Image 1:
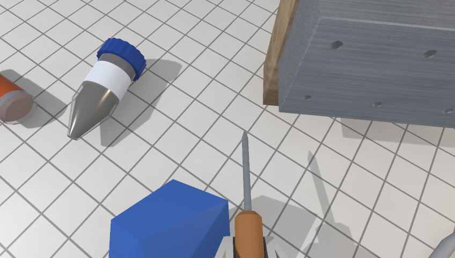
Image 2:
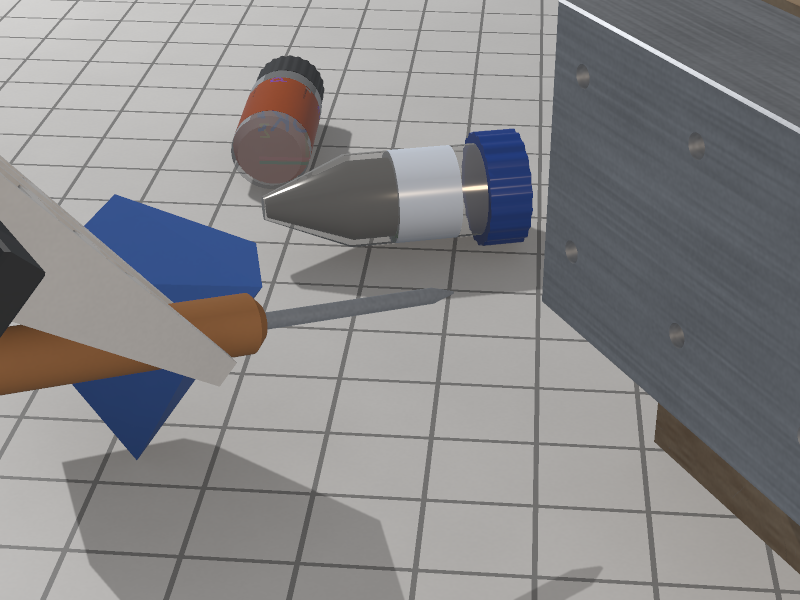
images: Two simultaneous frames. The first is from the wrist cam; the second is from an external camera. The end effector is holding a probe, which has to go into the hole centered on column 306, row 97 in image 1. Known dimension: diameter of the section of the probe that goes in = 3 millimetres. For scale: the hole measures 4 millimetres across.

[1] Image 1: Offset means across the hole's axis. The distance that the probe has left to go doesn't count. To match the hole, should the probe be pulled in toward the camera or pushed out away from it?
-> Pulled in
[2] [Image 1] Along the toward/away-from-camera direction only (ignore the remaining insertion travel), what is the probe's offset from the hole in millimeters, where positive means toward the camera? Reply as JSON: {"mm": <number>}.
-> {"mm": -12}
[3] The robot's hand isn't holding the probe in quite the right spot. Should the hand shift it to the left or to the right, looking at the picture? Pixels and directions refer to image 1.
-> It should shift it to the right.
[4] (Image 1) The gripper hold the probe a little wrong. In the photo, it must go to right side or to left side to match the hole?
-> Right side
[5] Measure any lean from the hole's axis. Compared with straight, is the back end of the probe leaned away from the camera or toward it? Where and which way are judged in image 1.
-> Toward the camera
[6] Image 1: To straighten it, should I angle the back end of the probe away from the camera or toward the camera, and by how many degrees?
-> Away from the camera, 5.4 degrees
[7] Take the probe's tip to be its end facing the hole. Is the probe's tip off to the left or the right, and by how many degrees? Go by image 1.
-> The left, 5.3°
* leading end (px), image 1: [244, 130]
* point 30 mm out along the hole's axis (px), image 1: [311, 163]
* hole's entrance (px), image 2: [571, 251]
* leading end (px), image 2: [453, 292]
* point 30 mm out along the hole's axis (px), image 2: [410, 287]
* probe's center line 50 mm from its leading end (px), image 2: [200, 330]
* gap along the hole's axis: 9 mm
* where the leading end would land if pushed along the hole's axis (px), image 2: [497, 282]
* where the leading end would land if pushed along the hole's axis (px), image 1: [245, 113]
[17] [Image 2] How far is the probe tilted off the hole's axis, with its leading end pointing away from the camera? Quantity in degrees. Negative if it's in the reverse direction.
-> 6.8
